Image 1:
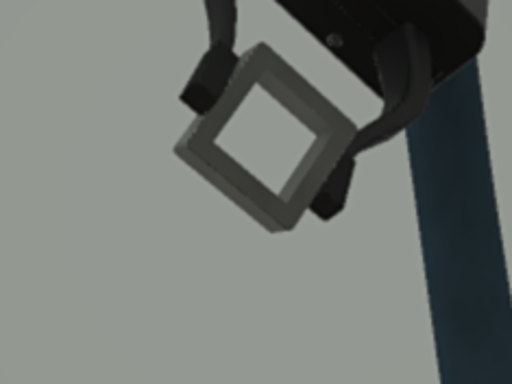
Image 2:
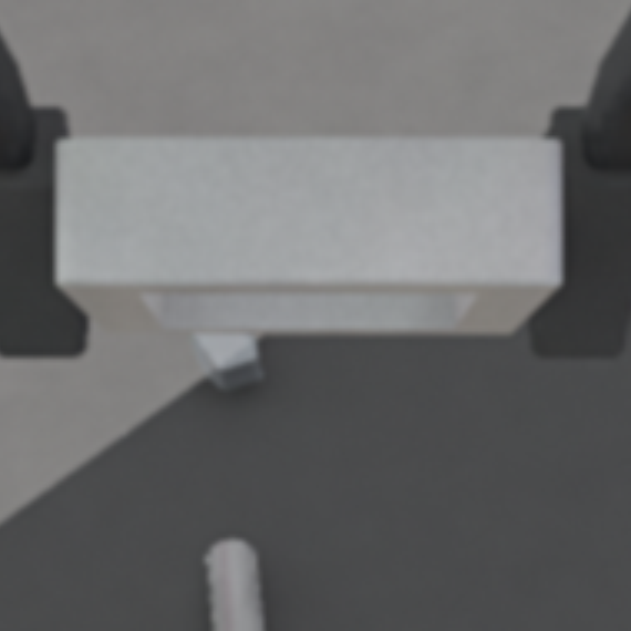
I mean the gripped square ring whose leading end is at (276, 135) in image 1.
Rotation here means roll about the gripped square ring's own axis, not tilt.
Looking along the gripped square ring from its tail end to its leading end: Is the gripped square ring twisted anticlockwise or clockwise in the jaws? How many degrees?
0 degrees

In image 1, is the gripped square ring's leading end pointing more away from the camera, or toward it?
toward
